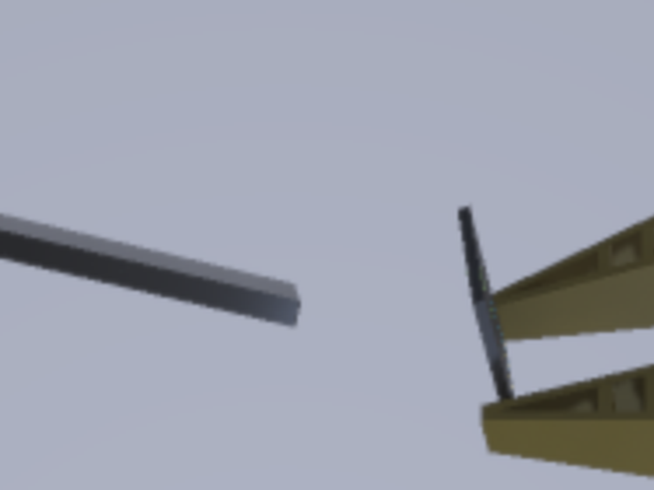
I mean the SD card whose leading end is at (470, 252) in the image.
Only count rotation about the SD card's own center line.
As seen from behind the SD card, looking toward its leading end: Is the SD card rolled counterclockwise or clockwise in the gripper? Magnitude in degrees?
Clockwise, 9°
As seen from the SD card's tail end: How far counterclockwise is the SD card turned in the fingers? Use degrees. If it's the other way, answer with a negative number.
-9
